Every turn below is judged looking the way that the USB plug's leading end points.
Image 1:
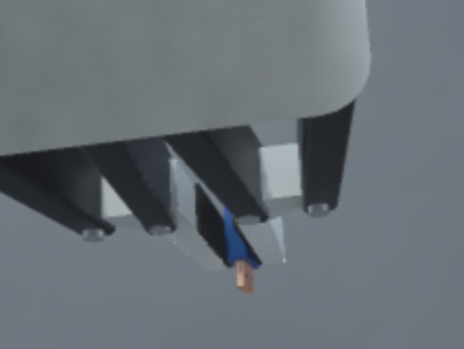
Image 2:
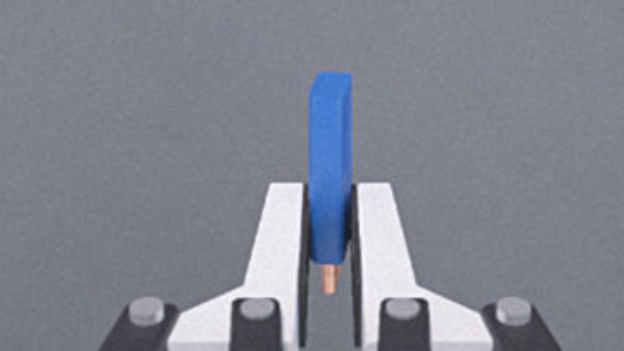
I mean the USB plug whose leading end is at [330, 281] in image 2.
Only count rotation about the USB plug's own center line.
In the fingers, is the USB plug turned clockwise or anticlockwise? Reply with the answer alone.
clockwise
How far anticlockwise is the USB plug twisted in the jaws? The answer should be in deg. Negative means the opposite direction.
-8
